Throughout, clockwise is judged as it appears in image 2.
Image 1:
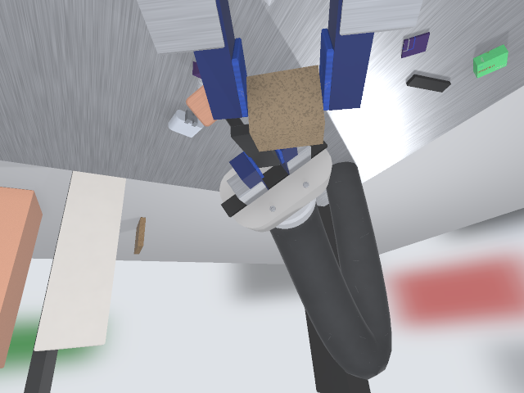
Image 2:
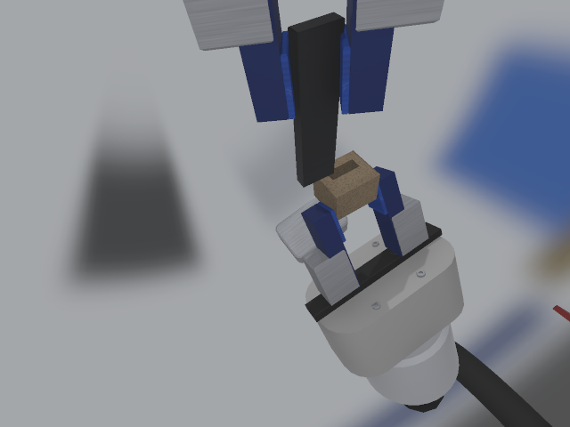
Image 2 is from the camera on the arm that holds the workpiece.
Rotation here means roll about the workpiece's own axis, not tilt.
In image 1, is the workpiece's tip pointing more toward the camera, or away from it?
toward
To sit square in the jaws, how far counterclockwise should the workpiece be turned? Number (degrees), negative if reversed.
-31
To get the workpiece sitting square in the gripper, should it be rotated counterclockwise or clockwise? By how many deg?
clockwise, 31°
